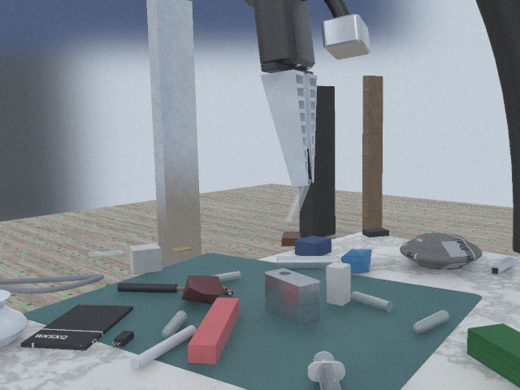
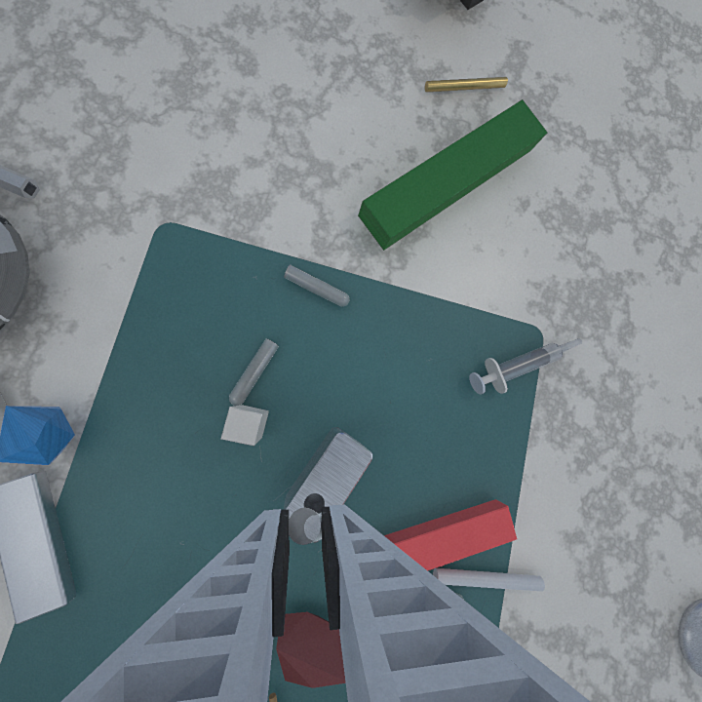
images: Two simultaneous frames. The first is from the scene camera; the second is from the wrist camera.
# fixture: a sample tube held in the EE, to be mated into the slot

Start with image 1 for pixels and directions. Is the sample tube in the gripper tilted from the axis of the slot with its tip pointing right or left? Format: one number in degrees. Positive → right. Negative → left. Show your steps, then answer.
Tip at (288, 225)
30 mm back along its center line: (300, 194)
If it were straight, that would be at (288, 192)
The difference has a component of 12.1 px right
At about 1.1 px/mm, that's 12.1 / 1.1 = 11.0 mm
Its back end leans asin(11.0 / 30) = 22° that way, so its tip points left
So: -22
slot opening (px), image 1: (284, 273)
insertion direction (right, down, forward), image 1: [0.02, 0.99, 0.14]
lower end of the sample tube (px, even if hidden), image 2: (316, 527)
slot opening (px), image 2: (314, 504)
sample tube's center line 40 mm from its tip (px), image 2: (306, 526)
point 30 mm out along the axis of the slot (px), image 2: (316, 524)
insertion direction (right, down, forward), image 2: [-0.13, 0.13, 0.98]
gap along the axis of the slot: 45.5 mm
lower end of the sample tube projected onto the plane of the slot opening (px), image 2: (313, 495)
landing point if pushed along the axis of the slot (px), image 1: (289, 273)
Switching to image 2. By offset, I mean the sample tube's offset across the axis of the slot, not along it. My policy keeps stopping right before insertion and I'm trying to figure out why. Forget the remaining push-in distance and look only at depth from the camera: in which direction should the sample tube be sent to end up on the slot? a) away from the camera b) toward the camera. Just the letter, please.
a
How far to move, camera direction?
4.5 mm away from the camera.
